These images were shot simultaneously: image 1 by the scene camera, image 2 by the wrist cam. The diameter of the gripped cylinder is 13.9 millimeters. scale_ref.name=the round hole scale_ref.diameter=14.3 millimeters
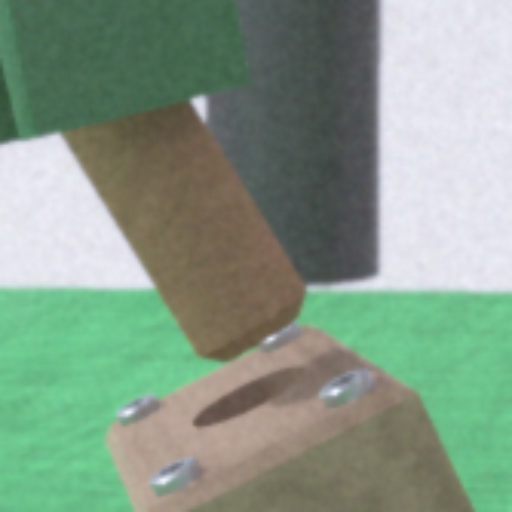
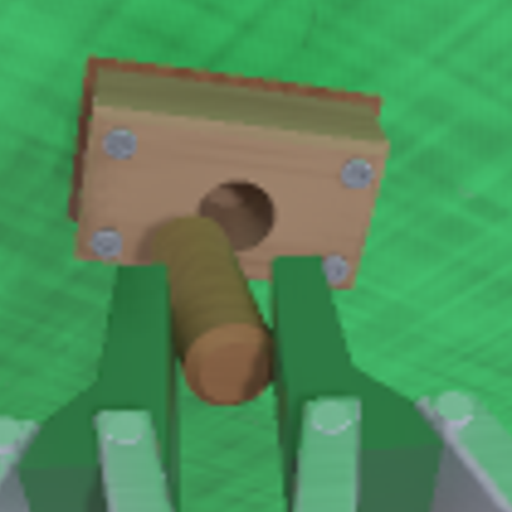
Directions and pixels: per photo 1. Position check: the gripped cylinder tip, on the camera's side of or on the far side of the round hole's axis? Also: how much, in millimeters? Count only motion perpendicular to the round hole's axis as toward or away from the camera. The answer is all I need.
Camera's side, 8 mm

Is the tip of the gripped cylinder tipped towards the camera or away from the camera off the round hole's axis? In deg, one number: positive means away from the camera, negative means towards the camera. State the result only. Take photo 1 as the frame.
-6

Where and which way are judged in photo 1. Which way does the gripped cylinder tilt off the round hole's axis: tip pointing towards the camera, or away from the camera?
Towards

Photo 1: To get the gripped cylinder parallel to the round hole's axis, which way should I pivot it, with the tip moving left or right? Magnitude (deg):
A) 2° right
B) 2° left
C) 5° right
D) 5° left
D

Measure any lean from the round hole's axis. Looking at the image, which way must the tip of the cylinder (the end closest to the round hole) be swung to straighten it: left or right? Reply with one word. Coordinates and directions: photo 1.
left
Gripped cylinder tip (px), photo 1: (261, 338)
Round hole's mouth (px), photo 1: (248, 396)
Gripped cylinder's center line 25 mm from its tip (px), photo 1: (140, 142)
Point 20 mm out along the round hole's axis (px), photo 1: (170, 241)
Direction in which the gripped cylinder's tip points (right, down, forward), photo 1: [0.54, 0.84, 0.09]
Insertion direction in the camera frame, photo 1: [0.47, 0.86, 0.20]
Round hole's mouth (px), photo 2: (236, 216)
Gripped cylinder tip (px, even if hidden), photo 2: (188, 247)
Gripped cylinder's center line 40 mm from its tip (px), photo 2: (231, 364)
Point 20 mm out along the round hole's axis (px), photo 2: (245, 272)
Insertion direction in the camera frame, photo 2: [-0.04, -0.45, 0.89]
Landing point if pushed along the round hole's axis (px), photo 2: (186, 228)
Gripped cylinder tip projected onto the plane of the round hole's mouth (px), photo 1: (288, 393)

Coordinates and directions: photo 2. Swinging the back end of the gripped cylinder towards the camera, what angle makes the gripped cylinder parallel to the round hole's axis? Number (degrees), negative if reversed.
-3

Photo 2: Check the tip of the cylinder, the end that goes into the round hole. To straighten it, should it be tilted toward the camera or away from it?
Toward the camera
